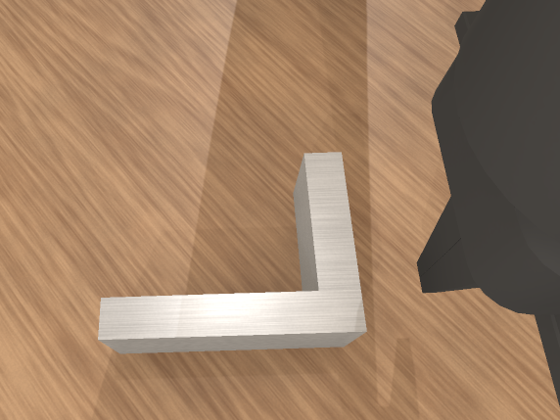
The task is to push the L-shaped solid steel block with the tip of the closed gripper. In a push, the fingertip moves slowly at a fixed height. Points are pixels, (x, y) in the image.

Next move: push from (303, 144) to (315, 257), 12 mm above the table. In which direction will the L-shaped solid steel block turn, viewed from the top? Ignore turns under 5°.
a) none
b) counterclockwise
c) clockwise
c
